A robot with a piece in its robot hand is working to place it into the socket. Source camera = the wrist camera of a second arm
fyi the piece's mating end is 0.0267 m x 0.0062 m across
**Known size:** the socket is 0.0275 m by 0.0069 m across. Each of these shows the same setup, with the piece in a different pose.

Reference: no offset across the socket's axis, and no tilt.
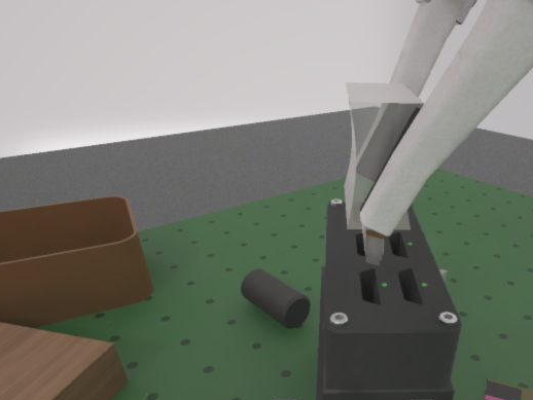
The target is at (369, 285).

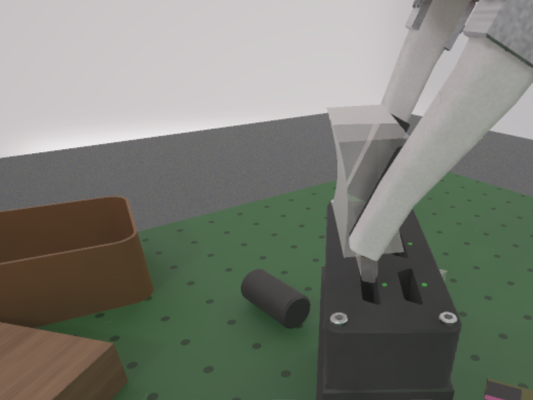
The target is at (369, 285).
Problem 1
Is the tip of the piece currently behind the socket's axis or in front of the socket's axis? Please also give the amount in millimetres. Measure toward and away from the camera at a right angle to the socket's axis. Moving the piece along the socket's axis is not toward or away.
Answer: 1.1 mm behind
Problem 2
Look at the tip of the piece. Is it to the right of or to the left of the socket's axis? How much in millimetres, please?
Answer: 2.0 mm left
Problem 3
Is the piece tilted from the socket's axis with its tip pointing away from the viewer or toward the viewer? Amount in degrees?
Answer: 3.3° away
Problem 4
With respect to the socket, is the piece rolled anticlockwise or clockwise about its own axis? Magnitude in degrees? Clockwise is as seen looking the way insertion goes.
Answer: 5.1° anticlockwise
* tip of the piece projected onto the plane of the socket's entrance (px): (364, 283)

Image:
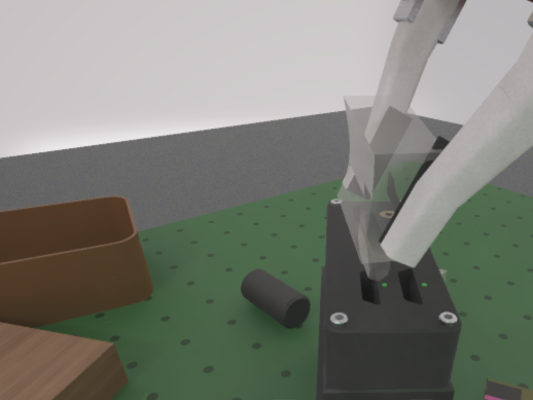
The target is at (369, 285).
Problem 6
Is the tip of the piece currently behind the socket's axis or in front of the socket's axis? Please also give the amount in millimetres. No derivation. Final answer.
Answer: 0.0 mm
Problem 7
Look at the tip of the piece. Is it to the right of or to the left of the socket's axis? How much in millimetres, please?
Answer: 0.3 mm left
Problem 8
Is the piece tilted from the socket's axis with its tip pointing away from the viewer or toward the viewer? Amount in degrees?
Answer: 10.7° away
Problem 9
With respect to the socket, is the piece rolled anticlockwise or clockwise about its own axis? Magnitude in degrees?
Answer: 10.6° anticlockwise
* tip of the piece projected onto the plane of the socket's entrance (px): (368, 285)

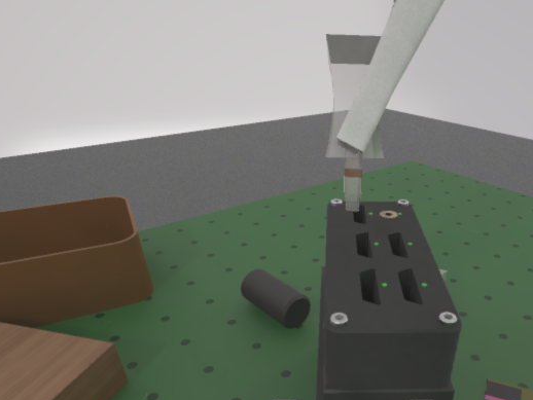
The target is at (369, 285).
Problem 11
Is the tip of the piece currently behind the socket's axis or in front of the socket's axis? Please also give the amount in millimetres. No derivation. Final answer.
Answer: 17.6 mm behind
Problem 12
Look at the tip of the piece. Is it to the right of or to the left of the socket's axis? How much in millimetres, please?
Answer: 8.3 mm left
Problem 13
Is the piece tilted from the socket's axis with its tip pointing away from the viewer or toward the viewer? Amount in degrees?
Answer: 15.9° toward
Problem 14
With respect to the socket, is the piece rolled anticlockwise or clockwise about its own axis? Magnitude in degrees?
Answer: 0.7° clockwise
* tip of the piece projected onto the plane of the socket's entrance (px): (350, 263)

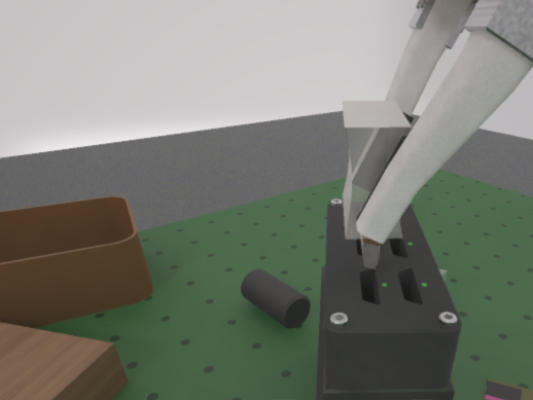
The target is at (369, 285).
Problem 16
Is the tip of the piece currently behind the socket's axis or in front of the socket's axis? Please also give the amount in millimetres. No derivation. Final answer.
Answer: 10.8 mm behind
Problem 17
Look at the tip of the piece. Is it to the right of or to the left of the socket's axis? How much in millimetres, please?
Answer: 1.0 mm left
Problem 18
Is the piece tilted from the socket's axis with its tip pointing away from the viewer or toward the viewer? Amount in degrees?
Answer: 1.6° away
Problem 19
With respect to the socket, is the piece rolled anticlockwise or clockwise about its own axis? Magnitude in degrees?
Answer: 0.0°
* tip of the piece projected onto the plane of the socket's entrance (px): (367, 271)

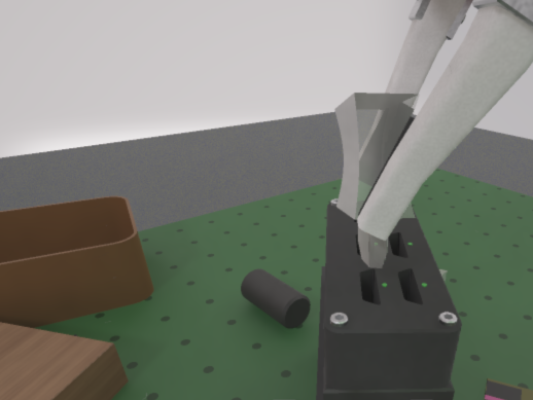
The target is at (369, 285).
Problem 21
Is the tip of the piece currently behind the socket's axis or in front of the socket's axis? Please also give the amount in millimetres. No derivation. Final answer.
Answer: 1.9 mm in front
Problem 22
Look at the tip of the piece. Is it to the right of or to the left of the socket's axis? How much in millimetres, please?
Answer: 0.1 mm right
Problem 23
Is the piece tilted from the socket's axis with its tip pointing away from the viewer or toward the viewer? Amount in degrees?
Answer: 15.7° toward
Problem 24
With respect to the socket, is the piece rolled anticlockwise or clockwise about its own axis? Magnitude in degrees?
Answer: 8.0° anticlockwise
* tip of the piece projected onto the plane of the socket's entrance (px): (369, 288)

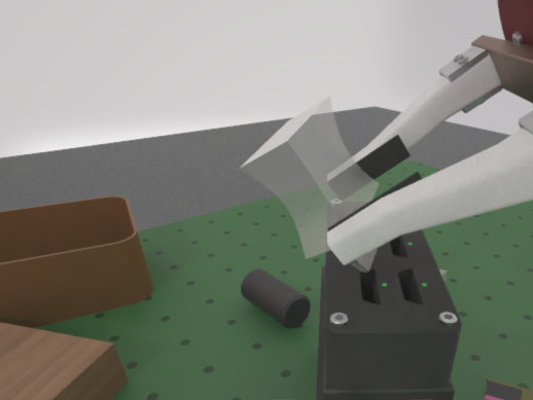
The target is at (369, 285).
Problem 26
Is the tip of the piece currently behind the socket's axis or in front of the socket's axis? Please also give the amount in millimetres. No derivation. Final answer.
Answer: 3.8 mm behind
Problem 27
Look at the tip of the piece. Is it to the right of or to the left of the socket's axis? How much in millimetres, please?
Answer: 0.4 mm left
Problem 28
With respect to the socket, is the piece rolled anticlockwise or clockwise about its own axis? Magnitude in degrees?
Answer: 19.7° clockwise
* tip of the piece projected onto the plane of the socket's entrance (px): (368, 280)

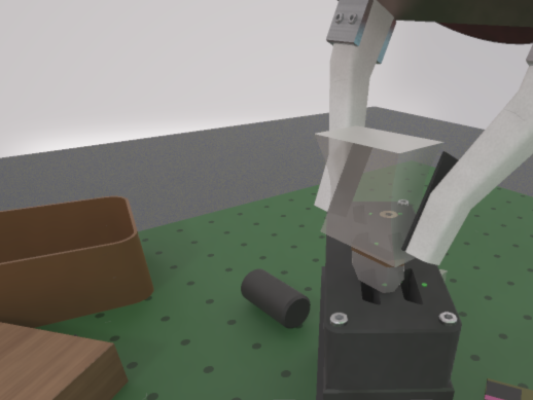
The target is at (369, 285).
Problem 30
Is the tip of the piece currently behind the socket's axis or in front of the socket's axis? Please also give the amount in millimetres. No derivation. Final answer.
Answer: 0.3 mm behind
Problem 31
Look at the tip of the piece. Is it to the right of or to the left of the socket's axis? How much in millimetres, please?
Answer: 1.9 mm right
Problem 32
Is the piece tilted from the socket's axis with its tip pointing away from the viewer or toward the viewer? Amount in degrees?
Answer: 1.4° toward
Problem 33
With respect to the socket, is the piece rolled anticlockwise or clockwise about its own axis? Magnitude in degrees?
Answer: 38.7° anticlockwise
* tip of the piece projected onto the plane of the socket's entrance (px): (374, 285)
